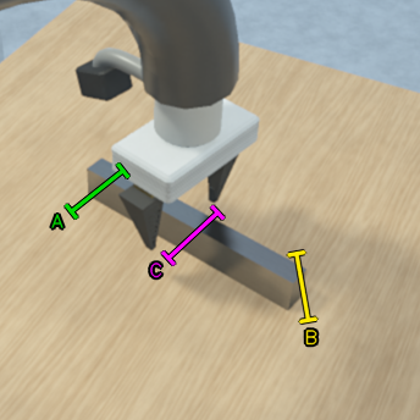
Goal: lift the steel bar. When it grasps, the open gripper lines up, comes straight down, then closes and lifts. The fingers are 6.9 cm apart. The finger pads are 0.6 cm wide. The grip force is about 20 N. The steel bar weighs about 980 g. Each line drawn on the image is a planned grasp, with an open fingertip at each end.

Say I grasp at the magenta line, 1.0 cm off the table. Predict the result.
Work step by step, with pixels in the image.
Open fingertips: (168, 258) and (217, 212)
Way in: clear.
The fingers overlap it by 2.2 cm from their tips.
Width at the pads: 1.8 cm
Once gripped, the pads press on it head-on.
Weight: about 980 g
Center of mass: (189, 229), 0.3 cm horizontally from the middle of where it's gripped
The pads can hold that.
Answer: It's held firmly, and lifts cleanly.
